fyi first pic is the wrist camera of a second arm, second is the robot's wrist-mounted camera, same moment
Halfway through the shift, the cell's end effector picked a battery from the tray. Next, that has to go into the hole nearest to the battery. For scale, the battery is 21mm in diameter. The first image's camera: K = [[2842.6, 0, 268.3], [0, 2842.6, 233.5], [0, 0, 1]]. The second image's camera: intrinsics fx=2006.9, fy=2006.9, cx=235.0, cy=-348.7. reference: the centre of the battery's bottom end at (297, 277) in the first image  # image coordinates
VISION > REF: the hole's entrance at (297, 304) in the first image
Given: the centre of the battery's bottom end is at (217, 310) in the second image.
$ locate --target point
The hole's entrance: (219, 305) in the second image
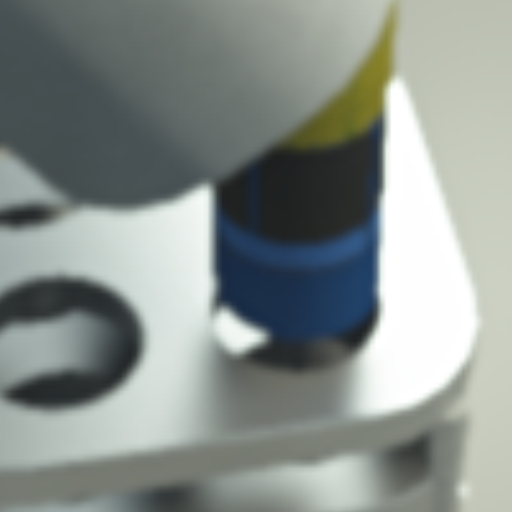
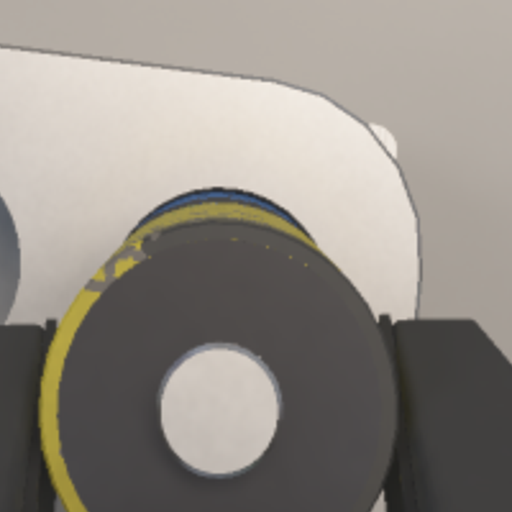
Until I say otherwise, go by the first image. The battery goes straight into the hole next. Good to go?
Yes. It's lined up and straight, so push it straight in.
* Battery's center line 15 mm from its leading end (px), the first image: (298, 192)
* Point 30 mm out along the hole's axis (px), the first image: (299, 133)
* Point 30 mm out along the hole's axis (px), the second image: (219, 335)
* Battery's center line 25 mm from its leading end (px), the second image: (218, 335)
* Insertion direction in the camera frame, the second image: [-0.01, 0.24, 0.97]
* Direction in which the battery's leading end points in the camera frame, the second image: [-0.01, 0.24, 0.97]
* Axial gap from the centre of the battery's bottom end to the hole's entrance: 5.0 mm
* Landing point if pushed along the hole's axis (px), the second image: (217, 305)
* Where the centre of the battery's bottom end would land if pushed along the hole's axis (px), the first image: (297, 303)
